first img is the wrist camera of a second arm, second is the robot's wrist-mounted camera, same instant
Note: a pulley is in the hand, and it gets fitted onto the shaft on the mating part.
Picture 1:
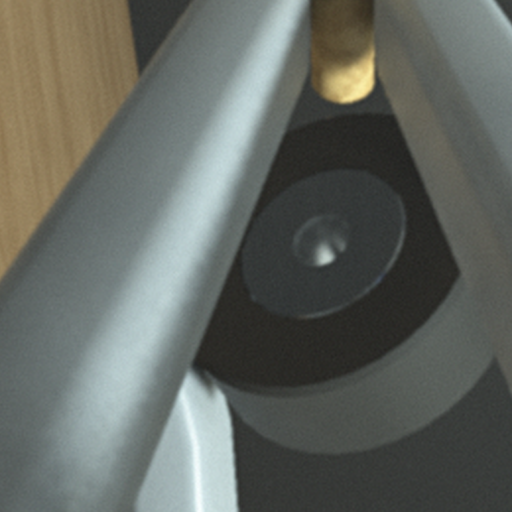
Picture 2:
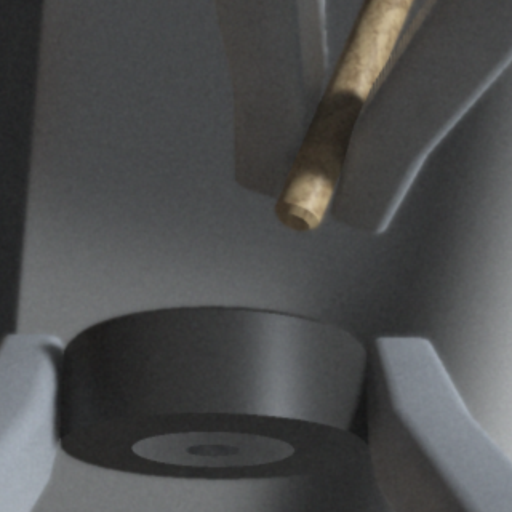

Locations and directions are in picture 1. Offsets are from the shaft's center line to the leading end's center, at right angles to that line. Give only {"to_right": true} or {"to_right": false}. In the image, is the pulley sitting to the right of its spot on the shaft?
{"to_right": false}
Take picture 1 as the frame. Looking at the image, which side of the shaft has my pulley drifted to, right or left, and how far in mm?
Left, 3 mm
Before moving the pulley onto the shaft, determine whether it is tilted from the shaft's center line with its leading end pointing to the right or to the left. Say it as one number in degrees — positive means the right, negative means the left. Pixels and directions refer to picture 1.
-22
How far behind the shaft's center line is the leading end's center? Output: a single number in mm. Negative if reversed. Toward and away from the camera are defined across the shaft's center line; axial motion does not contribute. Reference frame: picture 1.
-2
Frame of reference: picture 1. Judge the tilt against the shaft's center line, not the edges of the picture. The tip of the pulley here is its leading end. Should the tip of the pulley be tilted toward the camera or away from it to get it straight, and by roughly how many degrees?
Away from the camera, 2°
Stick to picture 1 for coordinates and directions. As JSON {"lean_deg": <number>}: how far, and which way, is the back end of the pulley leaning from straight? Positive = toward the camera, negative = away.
{"lean_deg": -2}
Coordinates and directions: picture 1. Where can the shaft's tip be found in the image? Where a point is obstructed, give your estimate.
(342, 86)
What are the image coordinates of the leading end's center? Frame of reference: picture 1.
(321, 239)
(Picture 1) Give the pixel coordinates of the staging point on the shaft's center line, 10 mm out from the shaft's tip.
(343, 148)
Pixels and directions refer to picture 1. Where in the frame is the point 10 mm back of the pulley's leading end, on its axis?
(351, 285)
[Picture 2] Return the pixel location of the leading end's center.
(214, 354)
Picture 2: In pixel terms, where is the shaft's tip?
(294, 222)
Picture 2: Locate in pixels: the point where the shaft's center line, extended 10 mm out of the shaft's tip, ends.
(268, 281)
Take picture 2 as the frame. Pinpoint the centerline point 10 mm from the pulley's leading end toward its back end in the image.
(213, 424)
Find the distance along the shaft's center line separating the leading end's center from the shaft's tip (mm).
24 mm
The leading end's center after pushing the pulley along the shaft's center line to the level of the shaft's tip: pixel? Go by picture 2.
(276, 208)
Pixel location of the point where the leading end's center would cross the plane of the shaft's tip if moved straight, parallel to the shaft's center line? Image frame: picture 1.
(317, 101)
